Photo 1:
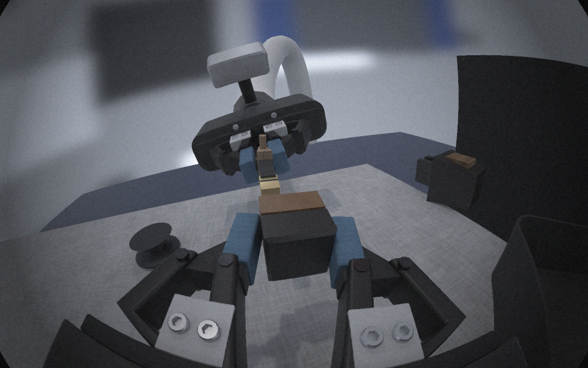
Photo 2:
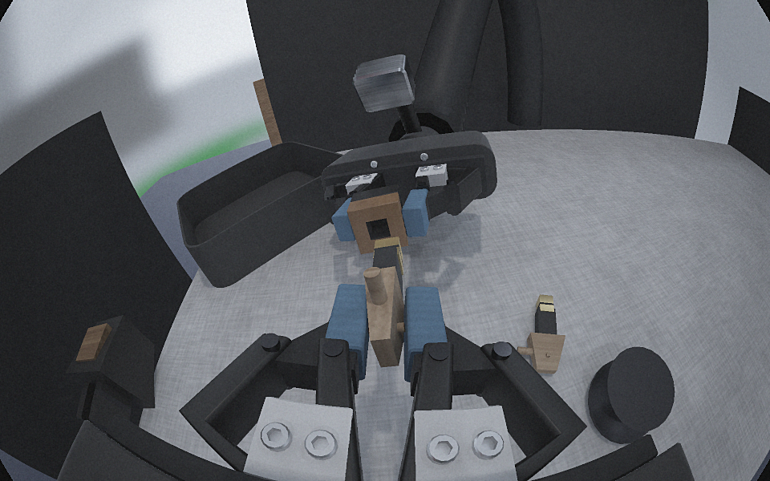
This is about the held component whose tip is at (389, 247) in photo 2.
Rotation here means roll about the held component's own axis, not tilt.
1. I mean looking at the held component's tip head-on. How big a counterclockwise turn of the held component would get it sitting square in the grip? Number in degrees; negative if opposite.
13
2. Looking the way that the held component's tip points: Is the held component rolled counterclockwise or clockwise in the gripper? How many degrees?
counterclockwise, 13°
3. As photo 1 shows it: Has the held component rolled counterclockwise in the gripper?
no
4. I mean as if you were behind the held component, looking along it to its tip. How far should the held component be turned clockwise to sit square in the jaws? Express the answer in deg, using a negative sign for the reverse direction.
13
